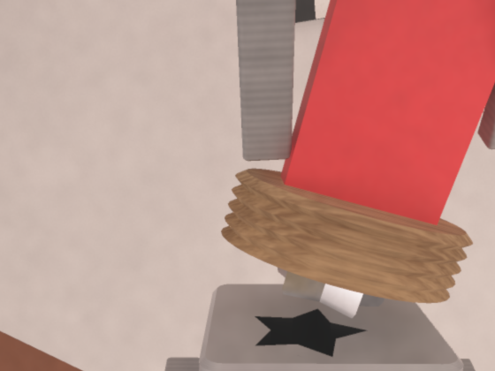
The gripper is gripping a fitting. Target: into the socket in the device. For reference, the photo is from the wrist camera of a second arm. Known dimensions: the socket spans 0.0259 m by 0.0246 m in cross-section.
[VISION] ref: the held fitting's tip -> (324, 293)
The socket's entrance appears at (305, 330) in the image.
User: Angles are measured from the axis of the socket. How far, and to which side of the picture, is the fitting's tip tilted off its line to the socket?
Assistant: 15° to the left
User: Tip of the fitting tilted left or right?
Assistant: Left
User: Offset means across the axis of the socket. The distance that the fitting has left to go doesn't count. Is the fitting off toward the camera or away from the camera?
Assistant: away from the camera
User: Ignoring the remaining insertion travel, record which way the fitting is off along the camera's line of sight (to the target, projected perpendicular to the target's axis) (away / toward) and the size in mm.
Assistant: Away, 4.0 mm
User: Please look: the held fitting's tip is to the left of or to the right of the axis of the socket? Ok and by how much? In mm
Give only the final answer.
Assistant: right, 3.8 mm
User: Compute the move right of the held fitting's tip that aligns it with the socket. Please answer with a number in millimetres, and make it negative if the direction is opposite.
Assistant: -3.8
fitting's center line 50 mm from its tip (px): (408, 45)
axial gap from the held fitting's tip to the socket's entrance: 7.3 mm
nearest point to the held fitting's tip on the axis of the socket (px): (306, 298)
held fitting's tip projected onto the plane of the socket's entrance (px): (322, 323)
